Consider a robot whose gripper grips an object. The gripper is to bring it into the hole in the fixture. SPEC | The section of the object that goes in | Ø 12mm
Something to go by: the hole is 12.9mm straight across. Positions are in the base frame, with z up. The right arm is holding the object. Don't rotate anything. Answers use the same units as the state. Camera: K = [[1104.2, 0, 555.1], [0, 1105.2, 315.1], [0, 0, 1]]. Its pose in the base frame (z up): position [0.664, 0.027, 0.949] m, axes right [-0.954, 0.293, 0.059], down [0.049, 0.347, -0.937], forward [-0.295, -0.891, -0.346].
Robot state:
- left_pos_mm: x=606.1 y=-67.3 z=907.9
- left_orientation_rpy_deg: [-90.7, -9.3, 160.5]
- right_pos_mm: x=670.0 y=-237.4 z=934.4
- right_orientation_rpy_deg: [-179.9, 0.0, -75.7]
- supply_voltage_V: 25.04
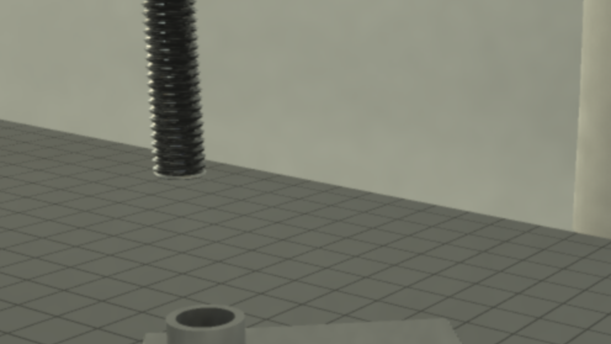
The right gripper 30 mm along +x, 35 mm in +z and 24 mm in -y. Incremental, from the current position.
x=30.0 y=-24.0 z=35.0
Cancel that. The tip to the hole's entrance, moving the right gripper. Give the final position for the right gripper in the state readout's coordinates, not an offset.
x=666.0 y=-218.3 z=906.1
